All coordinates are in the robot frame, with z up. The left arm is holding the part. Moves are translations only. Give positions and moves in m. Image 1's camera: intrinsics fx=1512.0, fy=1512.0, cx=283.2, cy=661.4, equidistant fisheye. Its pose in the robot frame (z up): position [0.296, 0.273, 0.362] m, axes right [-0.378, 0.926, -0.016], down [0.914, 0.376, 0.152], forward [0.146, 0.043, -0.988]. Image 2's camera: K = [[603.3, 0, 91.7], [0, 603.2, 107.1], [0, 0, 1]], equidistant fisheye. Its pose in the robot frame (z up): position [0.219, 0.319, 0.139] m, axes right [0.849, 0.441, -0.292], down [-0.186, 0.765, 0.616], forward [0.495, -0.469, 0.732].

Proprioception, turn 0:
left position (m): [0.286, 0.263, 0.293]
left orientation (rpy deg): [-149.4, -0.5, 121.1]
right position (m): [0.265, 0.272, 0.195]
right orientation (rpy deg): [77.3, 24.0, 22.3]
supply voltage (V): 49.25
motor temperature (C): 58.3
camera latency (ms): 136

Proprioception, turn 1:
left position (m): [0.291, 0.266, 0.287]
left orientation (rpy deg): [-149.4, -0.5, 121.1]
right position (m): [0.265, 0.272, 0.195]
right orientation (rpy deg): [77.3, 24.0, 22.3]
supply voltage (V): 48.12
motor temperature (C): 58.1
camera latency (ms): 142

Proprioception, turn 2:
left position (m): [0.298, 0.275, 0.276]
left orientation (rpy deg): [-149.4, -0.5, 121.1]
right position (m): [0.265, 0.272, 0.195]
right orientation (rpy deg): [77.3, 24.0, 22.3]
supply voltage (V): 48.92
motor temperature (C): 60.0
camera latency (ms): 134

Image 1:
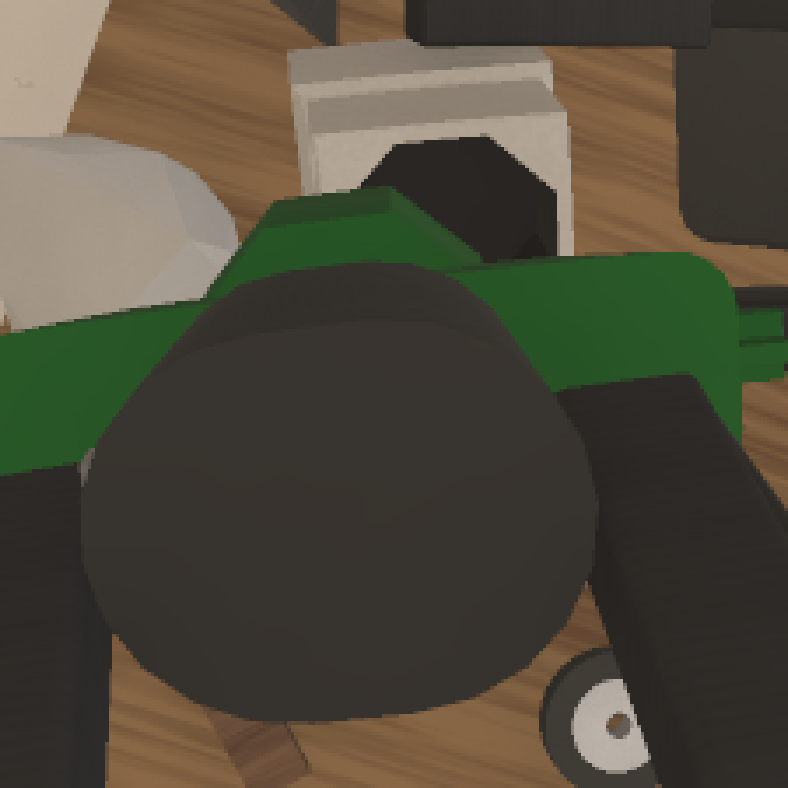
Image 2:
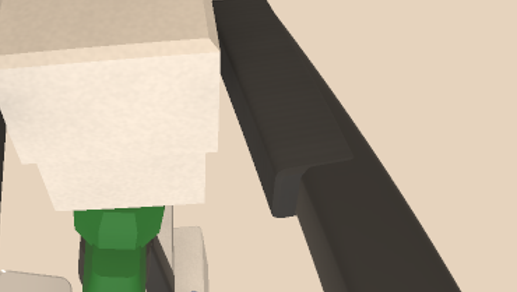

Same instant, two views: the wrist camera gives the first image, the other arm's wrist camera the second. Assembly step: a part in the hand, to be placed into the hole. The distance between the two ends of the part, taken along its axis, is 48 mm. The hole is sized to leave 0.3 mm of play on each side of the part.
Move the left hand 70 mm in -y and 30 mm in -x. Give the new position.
[0.268, 0.205, 0.276]
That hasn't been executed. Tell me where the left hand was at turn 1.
[0.291, 0.266, 0.287]
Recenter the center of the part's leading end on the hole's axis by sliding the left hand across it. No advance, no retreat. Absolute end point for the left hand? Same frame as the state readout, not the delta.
[0.296, 0.286, 0.274]
